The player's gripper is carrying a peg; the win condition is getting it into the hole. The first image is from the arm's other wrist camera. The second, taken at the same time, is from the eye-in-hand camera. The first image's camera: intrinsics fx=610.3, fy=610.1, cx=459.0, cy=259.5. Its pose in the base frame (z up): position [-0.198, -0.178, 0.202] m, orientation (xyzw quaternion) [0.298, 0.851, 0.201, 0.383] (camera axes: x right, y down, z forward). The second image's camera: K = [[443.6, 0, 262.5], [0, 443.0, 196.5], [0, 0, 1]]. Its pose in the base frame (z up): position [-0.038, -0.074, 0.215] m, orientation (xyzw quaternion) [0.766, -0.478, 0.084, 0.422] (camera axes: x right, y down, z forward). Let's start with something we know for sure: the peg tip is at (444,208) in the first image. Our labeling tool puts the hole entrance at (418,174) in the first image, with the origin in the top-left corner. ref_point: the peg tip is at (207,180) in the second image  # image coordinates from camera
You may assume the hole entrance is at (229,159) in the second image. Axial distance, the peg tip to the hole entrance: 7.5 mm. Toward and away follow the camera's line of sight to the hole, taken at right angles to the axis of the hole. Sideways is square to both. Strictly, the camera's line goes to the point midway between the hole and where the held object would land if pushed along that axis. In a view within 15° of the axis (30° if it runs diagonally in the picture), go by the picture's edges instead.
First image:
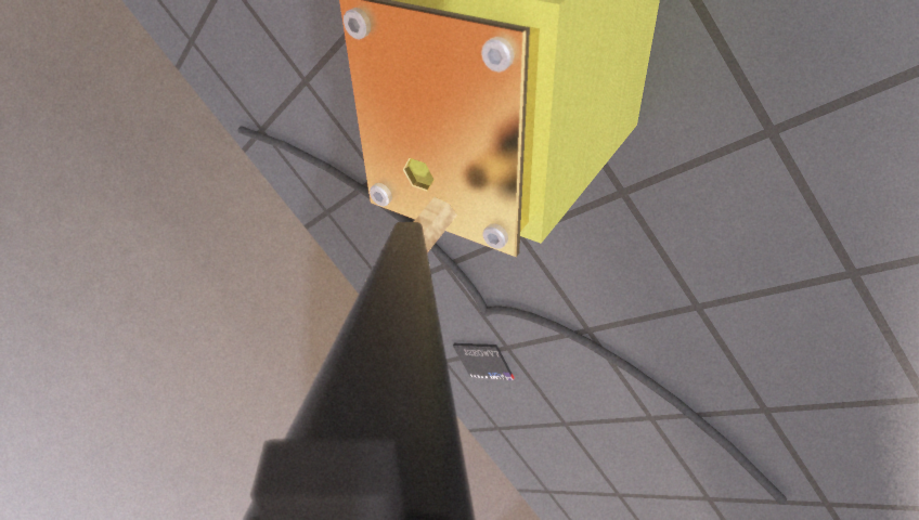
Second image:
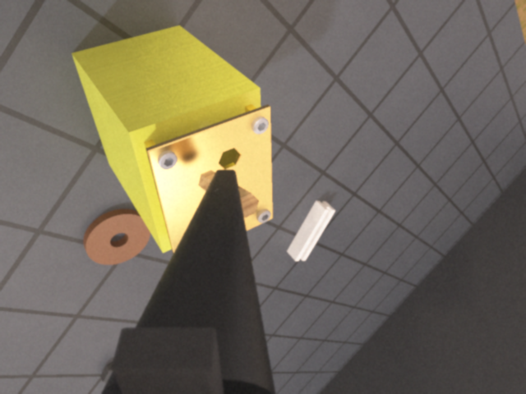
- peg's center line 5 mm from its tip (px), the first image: (432,222)
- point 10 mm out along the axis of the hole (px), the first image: (395,194)
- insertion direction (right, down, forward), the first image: [0.53, -0.57, 0.63]
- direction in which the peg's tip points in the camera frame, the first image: [0.56, -0.73, 0.39]
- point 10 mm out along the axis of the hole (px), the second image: (243,173)
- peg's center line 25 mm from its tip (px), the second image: (245,204)
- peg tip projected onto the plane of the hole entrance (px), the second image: (198,169)
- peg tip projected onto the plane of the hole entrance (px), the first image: (460,192)

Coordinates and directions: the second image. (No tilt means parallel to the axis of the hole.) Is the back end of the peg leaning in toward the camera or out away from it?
toward

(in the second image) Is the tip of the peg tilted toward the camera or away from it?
away

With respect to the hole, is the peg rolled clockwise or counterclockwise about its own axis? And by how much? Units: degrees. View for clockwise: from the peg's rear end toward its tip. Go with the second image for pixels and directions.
clockwise, 2 degrees

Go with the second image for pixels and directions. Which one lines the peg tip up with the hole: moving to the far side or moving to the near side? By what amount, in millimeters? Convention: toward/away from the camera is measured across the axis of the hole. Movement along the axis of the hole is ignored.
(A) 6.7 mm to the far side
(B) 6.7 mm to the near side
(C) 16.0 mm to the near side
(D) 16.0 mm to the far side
A

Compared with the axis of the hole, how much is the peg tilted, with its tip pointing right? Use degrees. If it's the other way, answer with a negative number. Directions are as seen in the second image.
-10

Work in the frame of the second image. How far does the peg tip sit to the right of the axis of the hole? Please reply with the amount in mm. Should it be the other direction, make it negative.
-11.1

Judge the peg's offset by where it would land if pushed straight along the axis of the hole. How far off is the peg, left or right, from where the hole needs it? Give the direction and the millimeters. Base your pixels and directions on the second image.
11.1 mm left
